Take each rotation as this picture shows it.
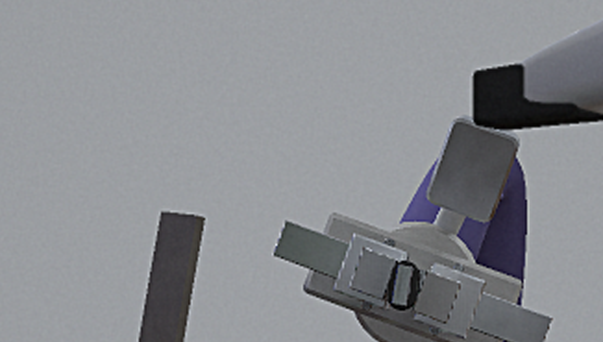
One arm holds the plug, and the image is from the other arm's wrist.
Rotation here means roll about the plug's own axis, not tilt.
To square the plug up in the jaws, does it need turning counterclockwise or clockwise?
clockwise

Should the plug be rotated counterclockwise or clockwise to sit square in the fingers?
clockwise
